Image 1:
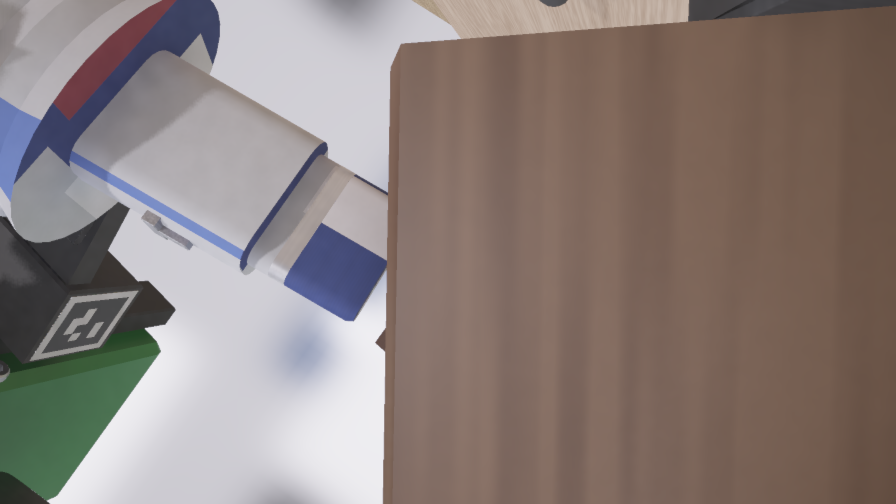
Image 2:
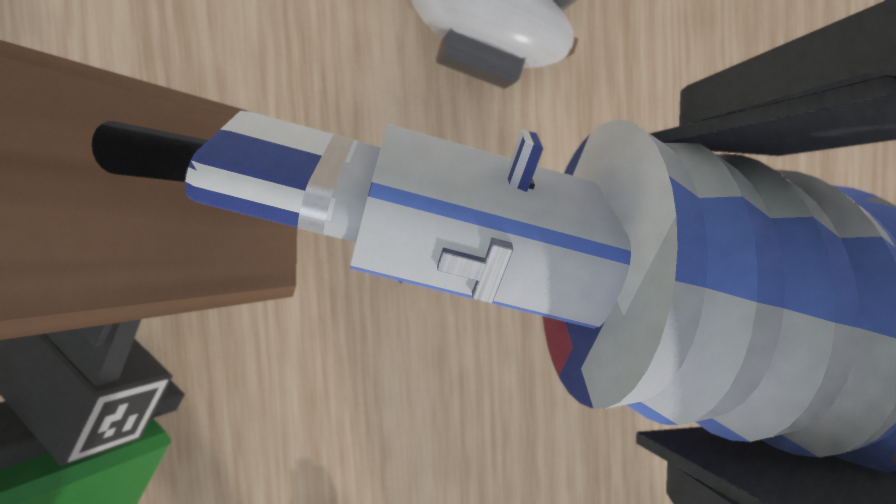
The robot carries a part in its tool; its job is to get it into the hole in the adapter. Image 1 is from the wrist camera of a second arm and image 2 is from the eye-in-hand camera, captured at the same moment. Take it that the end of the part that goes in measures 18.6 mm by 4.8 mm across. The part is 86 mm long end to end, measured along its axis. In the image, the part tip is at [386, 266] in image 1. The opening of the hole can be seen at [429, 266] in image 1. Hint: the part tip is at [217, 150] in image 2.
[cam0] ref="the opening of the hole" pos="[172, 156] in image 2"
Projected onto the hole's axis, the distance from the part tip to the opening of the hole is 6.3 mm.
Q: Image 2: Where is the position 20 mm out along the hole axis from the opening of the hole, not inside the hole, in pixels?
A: [332, 151]

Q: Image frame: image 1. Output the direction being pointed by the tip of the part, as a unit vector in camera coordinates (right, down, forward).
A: [0.87, 0.50, -0.01]

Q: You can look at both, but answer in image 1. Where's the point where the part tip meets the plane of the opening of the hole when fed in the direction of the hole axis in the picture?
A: [430, 268]

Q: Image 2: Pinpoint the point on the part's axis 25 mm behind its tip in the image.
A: [451, 212]

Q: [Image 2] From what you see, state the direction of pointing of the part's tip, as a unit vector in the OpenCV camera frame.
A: [-0.96, -0.25, -0.13]

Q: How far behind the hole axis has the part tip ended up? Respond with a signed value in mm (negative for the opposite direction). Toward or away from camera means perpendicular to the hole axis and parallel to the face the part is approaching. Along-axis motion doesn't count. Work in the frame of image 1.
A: 0

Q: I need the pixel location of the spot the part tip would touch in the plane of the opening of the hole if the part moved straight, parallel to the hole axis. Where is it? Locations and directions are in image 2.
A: [171, 152]

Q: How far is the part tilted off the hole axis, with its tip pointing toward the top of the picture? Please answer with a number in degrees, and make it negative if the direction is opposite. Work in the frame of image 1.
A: -28

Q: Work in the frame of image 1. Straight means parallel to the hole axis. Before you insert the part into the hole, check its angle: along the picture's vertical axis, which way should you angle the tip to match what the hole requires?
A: Up

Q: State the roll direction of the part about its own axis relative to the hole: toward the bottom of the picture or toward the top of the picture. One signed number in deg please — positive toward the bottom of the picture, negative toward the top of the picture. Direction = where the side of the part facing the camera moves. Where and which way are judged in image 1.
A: -24

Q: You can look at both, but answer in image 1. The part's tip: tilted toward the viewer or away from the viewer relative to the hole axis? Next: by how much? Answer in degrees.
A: 16° away

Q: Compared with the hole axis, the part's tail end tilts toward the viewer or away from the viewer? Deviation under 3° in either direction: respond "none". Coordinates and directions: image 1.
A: Toward

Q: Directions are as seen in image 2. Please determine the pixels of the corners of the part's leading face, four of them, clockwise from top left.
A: [188, 158], [244, 106], [239, 143], [183, 204]

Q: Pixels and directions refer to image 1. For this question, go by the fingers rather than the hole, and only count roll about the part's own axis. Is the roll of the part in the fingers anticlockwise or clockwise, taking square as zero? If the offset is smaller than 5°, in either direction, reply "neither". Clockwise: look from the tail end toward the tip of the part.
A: Anticlockwise

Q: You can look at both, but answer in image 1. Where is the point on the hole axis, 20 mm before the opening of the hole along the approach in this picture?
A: [296, 262]

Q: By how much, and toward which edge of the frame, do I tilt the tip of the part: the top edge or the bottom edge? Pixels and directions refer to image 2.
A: 17° toward the bottom edge

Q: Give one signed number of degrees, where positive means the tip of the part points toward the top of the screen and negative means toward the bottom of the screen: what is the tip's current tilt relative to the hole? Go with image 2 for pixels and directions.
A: 17
